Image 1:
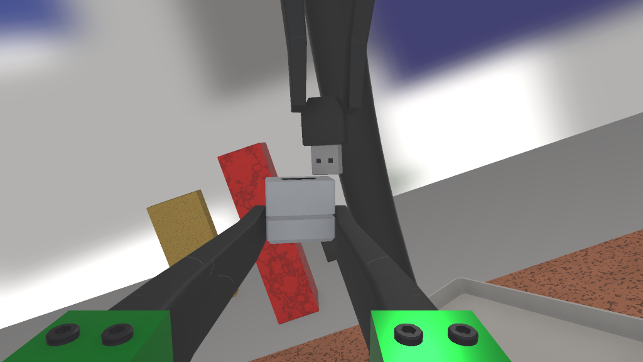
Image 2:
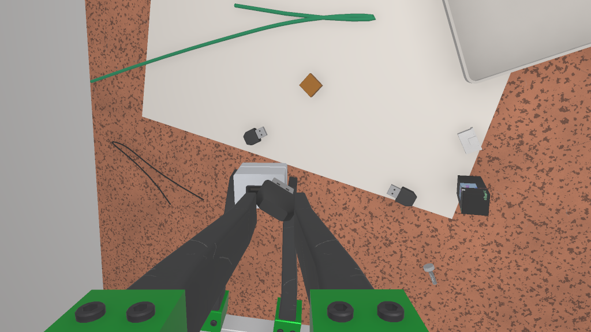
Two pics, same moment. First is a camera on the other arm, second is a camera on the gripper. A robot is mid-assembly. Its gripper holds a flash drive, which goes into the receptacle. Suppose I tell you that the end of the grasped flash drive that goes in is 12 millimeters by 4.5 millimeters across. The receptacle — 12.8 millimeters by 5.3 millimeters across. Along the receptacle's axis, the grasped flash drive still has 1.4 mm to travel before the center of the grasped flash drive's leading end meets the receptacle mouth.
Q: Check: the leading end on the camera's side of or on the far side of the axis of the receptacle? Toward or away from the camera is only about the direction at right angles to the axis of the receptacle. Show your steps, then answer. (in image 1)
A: Image 1: leading end at [327, 174], receptacle at [298, 178]
Image 2: leading end at [282, 186], receptacle at [259, 191]
Let g be the gap along the axis, d the offset away from image 1's camera, and s the offset to the right in image 1
s ≈ 11.6 mm
In image 1 it looks 1.8 mm out along the axis: 1.0 g + 0.1 d = 1.8
In image 2 it looks -6.7 mm out along the axis: 0.37 g - 0.89 d - 0.26 s = -6.7
Solving: g = 1.3 mm, d = 4.7 mm
Answer: far side
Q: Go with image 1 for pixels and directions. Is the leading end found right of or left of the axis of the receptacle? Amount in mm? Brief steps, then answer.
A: Leading end at [327, 174], receptacle at [298, 178]
Gap along the axis ≈ 1.4 mm
Pushed straight in, it lands at [327, 177]
Its miss has a component of 28.5 px right
Scale that way ≈ 2.46 px/mm
Offset = 28.5 / 2.46 = 11.6 mm
Answer: 11.6 mm right
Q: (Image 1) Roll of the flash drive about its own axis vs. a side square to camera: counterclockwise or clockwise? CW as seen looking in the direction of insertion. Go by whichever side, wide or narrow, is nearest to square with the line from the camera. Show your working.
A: Across its leading end, its midline runs from [314, 174] to [341, 173]
Square to the camera, that would run from [312, 174] to [341, 173]
So it's rolled about 23° clockwise
Answer: clockwise
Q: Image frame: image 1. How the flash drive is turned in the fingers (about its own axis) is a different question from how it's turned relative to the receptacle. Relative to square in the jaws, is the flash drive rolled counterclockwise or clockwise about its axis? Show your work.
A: Across its leading end, its midline runs from [314, 174] to [341, 173]
Square in the fingers, that would run from [312, 174] to [341, 173]
So it's rolled about 31° clockwise
Answer: clockwise
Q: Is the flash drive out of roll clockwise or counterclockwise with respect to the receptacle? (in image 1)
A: clockwise
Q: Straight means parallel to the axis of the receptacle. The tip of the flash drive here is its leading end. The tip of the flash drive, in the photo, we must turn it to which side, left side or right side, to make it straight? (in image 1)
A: left
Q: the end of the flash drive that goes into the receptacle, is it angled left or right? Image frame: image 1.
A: right
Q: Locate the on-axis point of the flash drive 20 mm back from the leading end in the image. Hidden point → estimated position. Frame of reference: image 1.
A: [324, 125]
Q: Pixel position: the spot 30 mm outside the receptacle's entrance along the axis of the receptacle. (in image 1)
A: [297, 102]
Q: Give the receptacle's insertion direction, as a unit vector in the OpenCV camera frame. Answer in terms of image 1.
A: [0.01, 0.99, 0.11]
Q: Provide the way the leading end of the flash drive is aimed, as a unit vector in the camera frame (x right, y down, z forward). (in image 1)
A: [0.05, 0.99, 0.11]
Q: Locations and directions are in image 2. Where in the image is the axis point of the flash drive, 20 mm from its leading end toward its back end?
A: [276, 200]
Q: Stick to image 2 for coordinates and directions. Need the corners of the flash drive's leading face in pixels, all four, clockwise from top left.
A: [274, 177], [294, 189], [289, 195], [269, 184]
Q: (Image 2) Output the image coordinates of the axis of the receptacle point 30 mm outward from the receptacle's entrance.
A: [249, 214]
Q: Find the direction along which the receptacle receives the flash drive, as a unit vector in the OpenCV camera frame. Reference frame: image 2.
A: [0.04, -0.27, 0.96]
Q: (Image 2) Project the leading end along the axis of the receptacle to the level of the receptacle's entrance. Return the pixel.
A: [282, 185]
